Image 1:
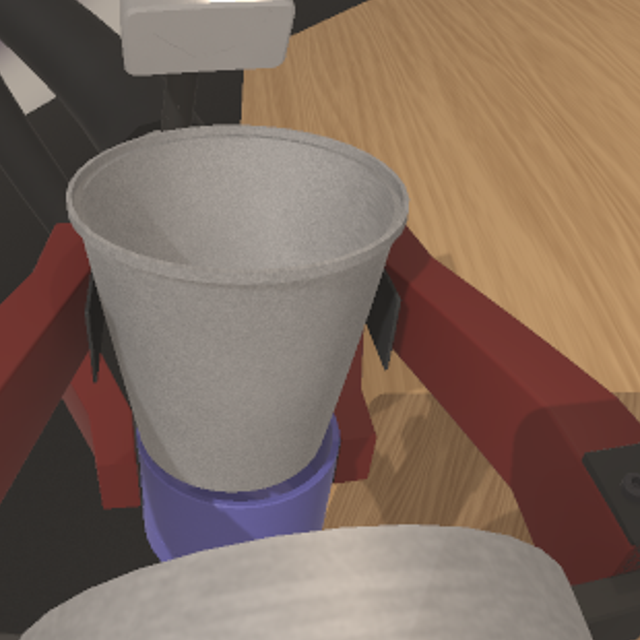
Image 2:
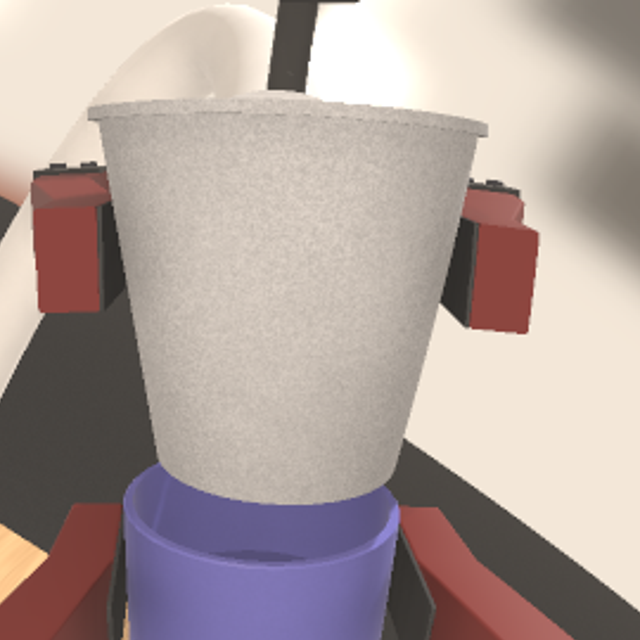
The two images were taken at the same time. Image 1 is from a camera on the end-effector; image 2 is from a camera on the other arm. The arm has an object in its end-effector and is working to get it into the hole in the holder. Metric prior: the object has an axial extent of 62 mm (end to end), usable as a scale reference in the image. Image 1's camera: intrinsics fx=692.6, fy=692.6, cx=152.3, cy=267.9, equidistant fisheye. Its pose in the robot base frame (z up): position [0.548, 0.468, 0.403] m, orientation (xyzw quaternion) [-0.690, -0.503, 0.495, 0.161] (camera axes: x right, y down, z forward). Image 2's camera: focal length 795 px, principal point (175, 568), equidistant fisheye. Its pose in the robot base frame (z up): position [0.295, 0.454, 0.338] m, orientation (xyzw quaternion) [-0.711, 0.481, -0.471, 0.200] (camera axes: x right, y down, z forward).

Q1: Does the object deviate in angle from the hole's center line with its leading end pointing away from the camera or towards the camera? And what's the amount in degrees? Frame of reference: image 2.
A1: 0.0 deg

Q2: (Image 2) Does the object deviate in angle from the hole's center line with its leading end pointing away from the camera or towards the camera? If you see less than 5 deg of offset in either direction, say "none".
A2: none

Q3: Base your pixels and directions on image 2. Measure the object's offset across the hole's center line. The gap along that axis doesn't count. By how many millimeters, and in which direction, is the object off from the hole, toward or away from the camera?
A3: 4.7 mm away from the camera

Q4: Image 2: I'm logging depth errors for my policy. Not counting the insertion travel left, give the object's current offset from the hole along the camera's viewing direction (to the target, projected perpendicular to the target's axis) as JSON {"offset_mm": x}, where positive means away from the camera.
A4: {"offset_mm": 4.7}
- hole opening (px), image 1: (238, 428)
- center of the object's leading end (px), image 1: (231, 421)
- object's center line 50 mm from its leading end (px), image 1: (237, 236)
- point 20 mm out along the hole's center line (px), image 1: (241, 367)
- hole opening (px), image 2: (262, 496)
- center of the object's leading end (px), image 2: (276, 452)
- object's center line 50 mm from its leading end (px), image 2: (287, 176)
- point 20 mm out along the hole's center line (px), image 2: (266, 392)
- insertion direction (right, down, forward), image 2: [0.01, 0.86, 0.51]
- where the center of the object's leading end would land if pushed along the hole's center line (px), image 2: (274, 486)
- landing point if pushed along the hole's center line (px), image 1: (230, 442)
